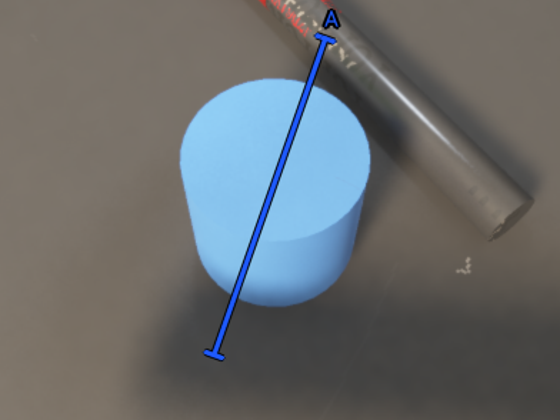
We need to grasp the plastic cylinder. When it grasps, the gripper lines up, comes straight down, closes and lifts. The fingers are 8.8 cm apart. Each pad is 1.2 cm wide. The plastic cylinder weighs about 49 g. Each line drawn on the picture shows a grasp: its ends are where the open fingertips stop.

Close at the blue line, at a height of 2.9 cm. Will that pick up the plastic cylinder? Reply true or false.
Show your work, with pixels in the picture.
Open fingertips: (214, 355) and (325, 38)
Way in: clear.
The fingers overlap it by 1.0 cm from their tips.
Width at the pads: 4.1 cm
Once gripped, the pads press on it head-on.
Weight: about 49 g
Center of mass: (275, 194), 0.1 cm horizontally from the middle of where it's gripped
The pads can hold that.
Answer: true
